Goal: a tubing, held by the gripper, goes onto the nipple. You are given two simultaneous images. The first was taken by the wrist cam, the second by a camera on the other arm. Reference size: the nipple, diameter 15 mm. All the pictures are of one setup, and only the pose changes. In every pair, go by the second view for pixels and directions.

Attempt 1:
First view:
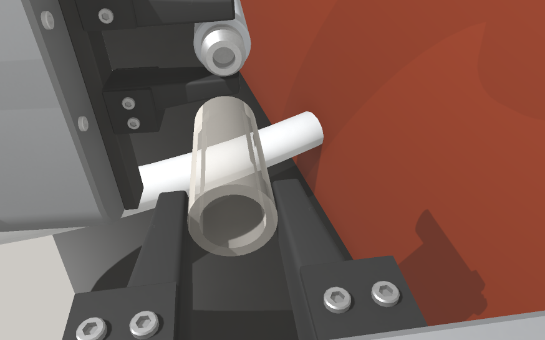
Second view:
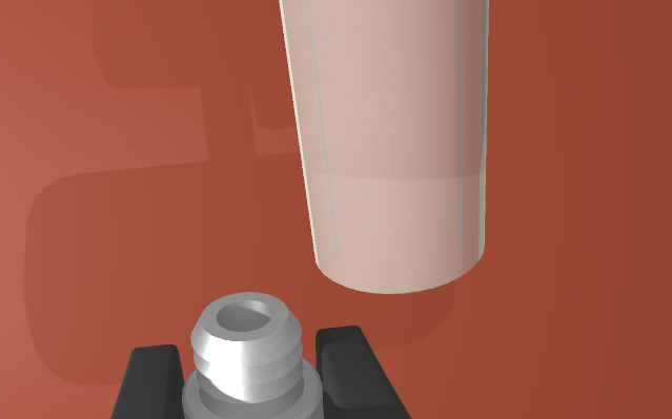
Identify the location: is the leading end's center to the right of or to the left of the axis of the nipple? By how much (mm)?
20 mm right
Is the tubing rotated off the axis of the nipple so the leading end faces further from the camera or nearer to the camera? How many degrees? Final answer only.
1° further
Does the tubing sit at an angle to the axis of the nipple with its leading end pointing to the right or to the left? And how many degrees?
5° right
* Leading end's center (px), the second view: (397, 249)
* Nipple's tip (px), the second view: (244, 315)
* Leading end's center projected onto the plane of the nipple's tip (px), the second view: (395, 307)
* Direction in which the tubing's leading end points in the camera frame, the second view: [0.15, 0.81, 0.56]

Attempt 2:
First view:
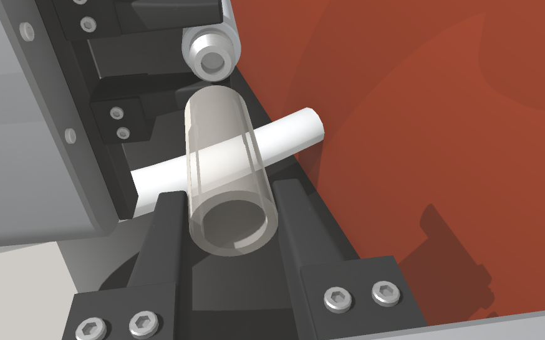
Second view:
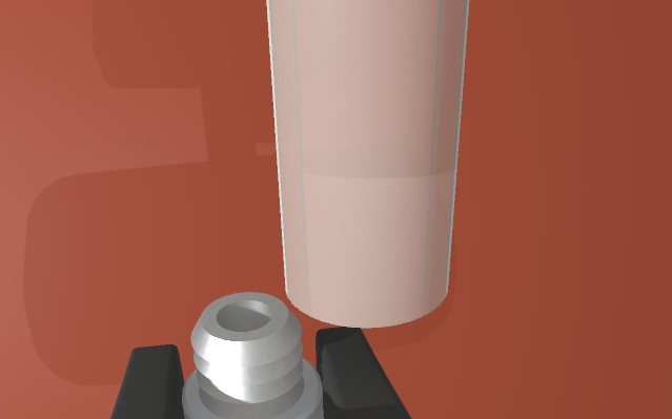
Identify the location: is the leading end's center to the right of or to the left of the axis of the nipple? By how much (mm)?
16 mm right
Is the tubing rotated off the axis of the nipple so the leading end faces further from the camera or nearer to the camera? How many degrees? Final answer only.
2° nearer
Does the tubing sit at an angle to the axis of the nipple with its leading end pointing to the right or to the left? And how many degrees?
0°
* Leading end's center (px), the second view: (365, 286)
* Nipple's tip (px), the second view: (244, 315)
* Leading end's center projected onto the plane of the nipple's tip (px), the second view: (365, 308)
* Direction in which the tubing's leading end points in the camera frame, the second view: [0.06, 0.85, 0.52]

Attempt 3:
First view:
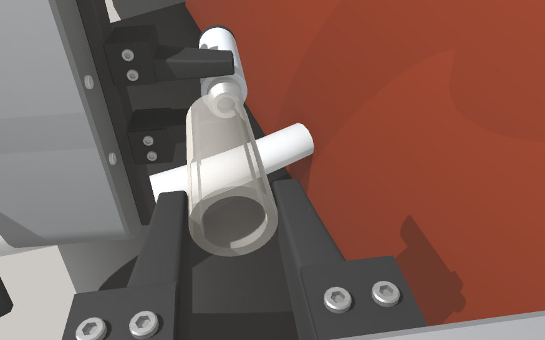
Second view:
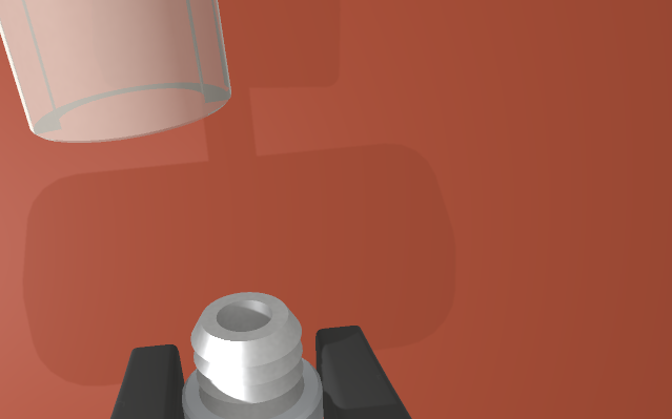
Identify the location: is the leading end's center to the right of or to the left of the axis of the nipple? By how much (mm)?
10 mm left
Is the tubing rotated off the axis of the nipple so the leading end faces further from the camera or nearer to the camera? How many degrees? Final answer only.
2° nearer
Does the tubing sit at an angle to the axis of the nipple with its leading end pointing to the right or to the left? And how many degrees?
3° right
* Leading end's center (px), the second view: (132, 109)
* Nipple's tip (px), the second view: (244, 315)
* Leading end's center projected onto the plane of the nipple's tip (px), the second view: (172, 340)
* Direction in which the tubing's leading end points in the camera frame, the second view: [0.12, 0.84, 0.53]

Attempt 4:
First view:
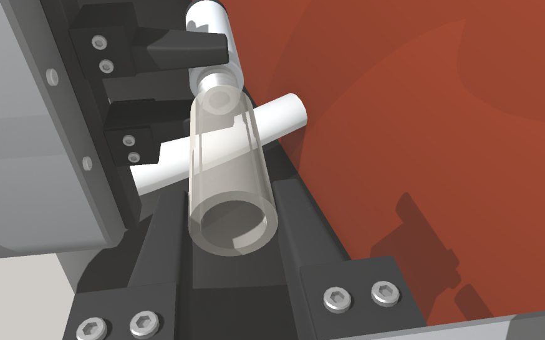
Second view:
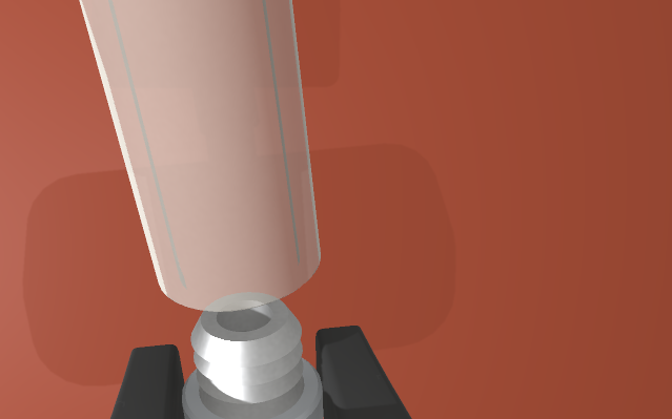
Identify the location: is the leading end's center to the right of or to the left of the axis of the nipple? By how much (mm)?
0 mm
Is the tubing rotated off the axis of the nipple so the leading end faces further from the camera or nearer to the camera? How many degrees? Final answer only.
2° further
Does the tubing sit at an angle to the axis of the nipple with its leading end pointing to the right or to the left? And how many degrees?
4° right
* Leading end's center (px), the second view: (239, 264)
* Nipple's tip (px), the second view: (244, 315)
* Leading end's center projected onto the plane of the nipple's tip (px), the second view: (244, 314)
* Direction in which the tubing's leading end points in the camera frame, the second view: [0.13, 0.80, 0.58]
